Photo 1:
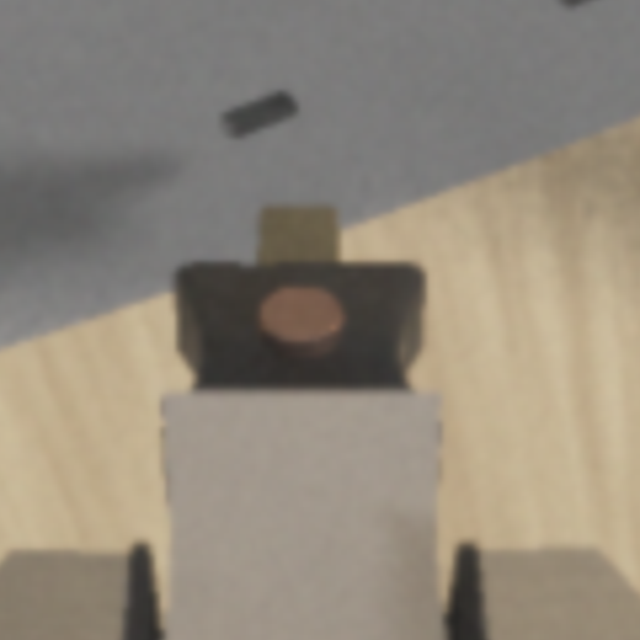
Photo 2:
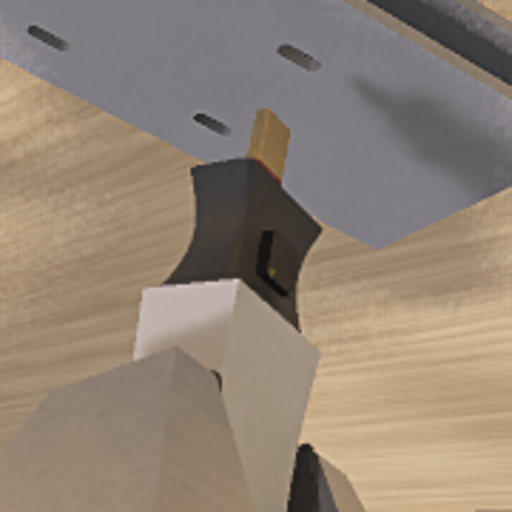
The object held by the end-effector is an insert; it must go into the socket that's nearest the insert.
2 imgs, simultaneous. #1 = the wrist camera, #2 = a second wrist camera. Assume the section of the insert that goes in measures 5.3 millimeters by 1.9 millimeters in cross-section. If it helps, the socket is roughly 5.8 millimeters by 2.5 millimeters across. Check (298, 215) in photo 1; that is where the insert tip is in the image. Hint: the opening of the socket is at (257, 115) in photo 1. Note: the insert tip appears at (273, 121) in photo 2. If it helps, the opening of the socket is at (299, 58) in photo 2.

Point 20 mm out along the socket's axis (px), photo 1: (253, 294)
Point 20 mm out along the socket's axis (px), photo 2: (271, 202)

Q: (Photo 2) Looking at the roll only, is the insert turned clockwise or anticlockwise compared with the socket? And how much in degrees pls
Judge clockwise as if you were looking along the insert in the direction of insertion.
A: Clockwise, 25°

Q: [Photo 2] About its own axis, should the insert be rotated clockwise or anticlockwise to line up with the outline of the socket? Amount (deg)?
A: Anticlockwise, 25°
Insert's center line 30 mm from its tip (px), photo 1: (302, 554)
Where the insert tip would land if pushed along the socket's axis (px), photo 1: (297, 119)
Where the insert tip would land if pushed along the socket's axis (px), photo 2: (289, 43)
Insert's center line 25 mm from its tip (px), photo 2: (229, 337)

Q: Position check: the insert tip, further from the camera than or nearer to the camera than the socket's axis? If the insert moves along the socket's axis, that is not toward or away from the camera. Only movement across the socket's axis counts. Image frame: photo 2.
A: Nearer

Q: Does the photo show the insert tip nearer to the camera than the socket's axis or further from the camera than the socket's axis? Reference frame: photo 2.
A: Nearer

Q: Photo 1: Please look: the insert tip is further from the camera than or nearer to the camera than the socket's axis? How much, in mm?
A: 0 mm
